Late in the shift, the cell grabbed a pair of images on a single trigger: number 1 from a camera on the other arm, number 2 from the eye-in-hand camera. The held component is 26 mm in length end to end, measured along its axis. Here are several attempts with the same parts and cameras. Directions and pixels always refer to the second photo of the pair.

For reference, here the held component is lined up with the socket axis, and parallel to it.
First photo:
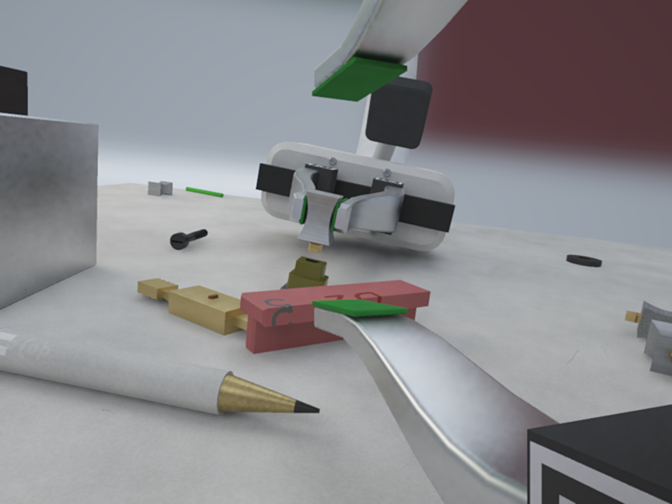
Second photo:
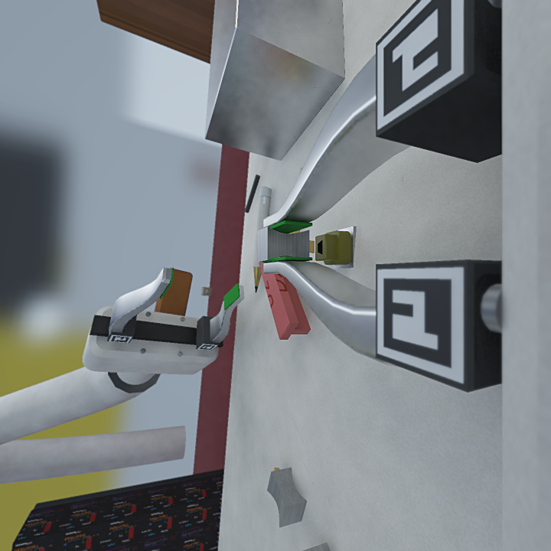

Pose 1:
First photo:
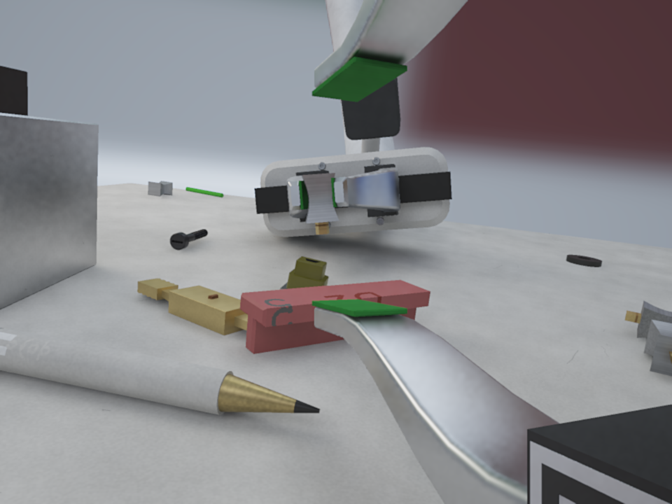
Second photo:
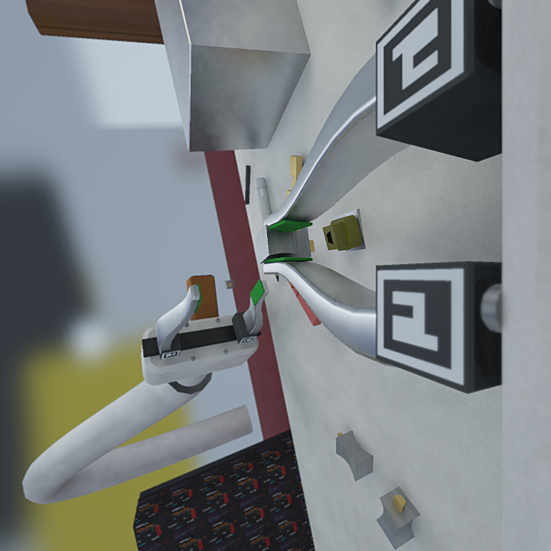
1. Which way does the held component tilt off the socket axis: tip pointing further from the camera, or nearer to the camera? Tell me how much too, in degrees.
4 degrees further
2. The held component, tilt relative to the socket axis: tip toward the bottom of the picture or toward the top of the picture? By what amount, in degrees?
17 degrees down
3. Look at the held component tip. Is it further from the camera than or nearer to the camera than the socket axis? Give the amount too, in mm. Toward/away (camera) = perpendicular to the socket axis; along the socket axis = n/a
2.9 mm nearer
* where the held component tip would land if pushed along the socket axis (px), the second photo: x=333, y=241

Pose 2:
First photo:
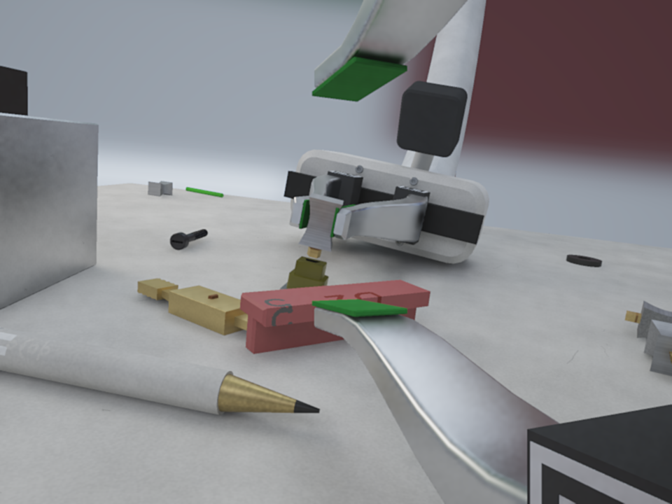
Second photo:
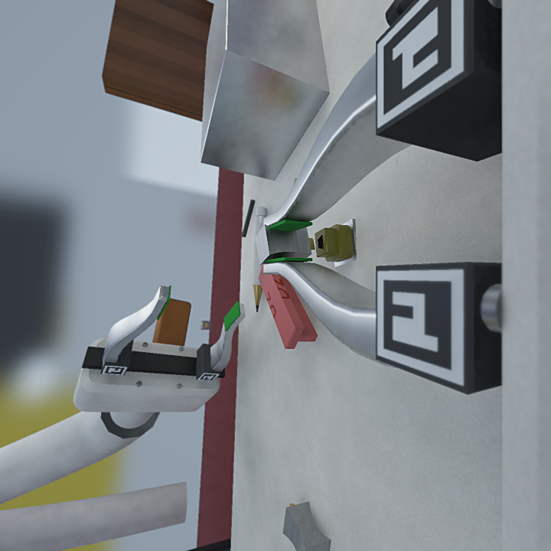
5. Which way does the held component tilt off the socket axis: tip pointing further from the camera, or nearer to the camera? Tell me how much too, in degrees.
0 degrees
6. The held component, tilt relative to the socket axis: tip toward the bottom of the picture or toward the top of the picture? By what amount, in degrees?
3 degrees up
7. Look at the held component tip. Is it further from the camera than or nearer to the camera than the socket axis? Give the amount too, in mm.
2.6 mm further
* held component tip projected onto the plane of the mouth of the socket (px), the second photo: x=317, y=245

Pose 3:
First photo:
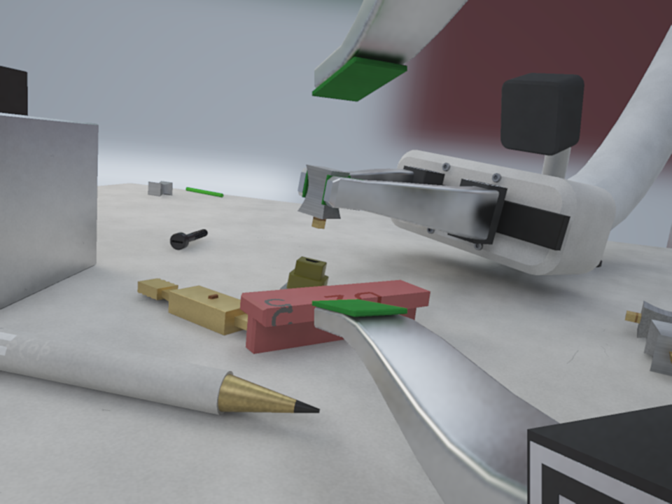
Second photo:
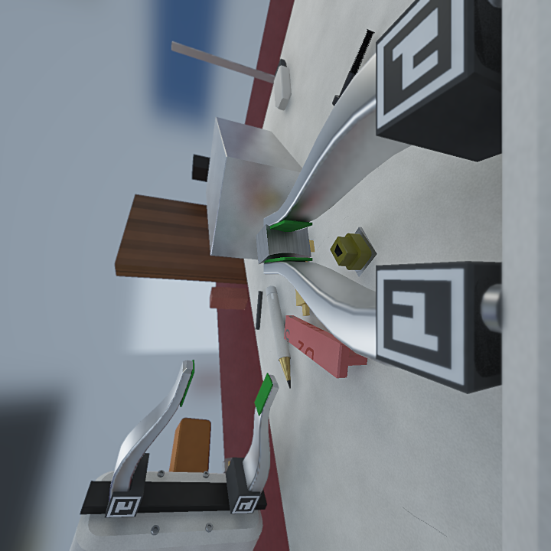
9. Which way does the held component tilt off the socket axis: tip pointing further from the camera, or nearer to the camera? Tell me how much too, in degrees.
0 degrees
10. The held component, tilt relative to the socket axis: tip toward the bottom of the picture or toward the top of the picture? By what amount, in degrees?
0 degrees
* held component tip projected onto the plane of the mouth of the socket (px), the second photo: x=338, y=248

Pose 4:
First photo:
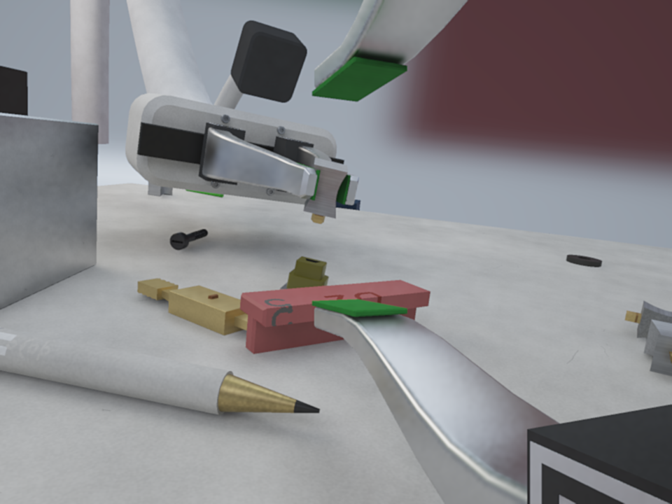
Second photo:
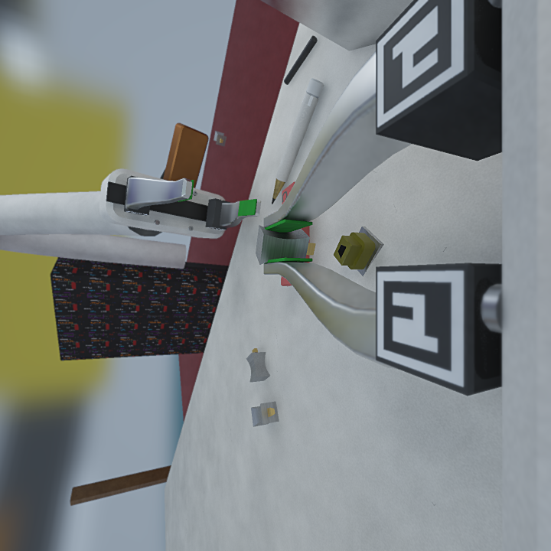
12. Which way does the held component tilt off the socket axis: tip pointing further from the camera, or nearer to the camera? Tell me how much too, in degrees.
10 degrees nearer
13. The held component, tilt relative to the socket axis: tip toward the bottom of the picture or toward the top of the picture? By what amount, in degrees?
1 degree down
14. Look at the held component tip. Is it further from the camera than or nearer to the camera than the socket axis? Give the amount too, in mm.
1.5 mm nearer
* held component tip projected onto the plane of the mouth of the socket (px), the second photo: x=343, y=249

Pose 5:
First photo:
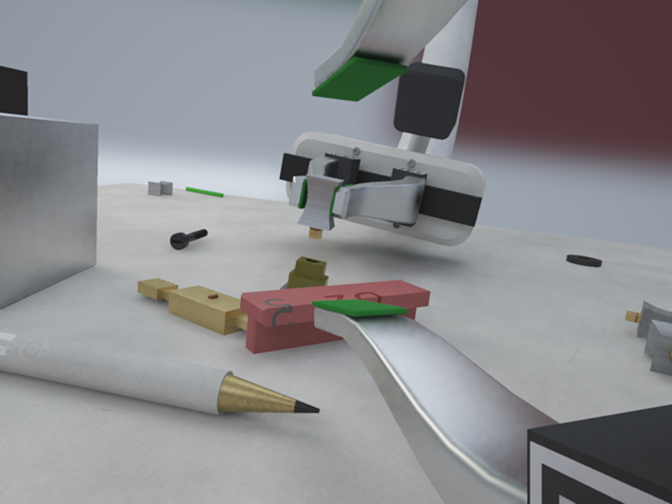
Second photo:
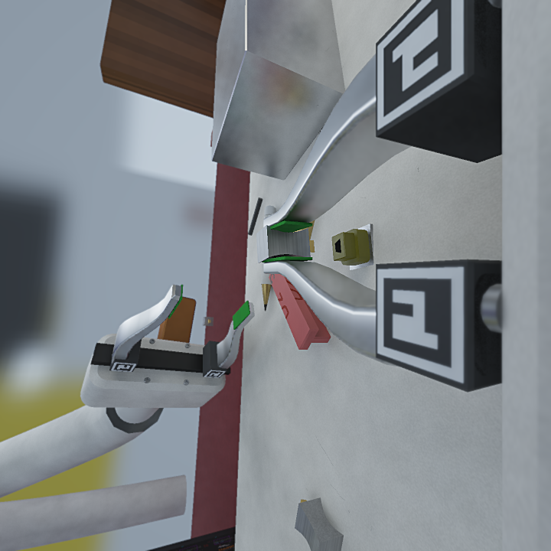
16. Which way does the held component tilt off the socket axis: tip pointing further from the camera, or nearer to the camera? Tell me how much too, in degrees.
1 degree nearer
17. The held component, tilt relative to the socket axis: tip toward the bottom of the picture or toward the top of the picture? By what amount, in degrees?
1 degree up
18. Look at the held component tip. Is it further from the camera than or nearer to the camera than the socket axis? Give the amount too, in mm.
4.8 mm further
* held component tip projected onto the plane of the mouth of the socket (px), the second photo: x=331, y=248
